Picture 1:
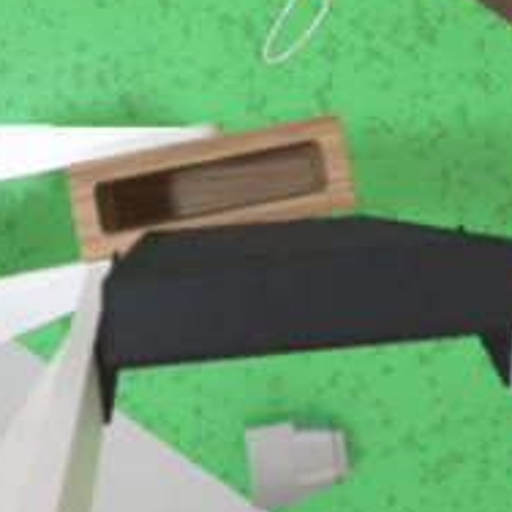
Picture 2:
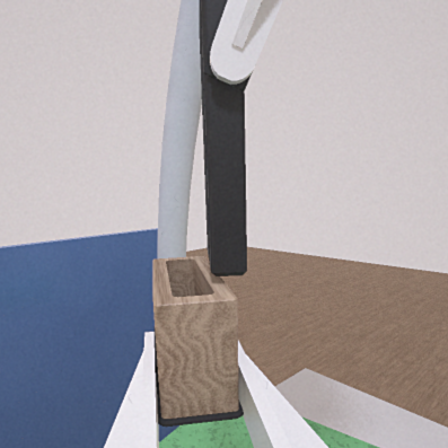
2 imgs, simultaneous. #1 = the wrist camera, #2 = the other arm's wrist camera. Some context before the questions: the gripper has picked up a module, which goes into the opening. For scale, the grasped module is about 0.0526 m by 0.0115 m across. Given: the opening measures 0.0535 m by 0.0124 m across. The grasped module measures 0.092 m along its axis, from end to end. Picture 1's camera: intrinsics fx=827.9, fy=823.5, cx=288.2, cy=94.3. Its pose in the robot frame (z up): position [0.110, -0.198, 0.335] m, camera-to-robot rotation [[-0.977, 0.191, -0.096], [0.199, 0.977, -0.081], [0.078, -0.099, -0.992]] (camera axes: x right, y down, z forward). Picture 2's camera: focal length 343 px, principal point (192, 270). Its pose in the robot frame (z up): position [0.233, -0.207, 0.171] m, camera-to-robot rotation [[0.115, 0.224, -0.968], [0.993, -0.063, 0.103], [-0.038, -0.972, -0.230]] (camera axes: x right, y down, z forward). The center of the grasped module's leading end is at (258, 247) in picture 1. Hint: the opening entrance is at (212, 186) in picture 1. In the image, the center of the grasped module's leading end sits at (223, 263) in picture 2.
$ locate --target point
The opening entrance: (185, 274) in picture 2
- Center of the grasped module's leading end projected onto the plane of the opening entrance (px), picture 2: (223, 266)

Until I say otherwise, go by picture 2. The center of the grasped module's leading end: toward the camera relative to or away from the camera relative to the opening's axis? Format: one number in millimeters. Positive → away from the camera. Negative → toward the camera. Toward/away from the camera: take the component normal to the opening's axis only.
9.7

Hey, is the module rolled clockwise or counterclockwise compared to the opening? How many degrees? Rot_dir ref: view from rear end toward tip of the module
8° clockwise
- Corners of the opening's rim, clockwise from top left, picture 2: (165, 260), (193, 258), (215, 294), (172, 297)
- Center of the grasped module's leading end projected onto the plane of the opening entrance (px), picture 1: (258, 246)
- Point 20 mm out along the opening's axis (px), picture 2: (182, 218)

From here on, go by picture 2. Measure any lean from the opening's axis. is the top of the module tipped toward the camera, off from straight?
no

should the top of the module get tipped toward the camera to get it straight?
yes
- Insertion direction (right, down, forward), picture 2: [0.04, 0.97, 0.23]
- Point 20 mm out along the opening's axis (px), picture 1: (211, 187)
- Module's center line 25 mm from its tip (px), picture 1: (269, 256)
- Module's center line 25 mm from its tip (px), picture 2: (221, 197)

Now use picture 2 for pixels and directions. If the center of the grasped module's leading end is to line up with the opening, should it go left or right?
Left

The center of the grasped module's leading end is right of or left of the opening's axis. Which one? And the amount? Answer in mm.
14.5 mm right
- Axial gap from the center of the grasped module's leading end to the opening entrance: 1.3 mm

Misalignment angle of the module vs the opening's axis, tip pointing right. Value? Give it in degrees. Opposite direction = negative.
0

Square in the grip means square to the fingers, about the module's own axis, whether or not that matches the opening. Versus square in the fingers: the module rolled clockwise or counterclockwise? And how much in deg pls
0°
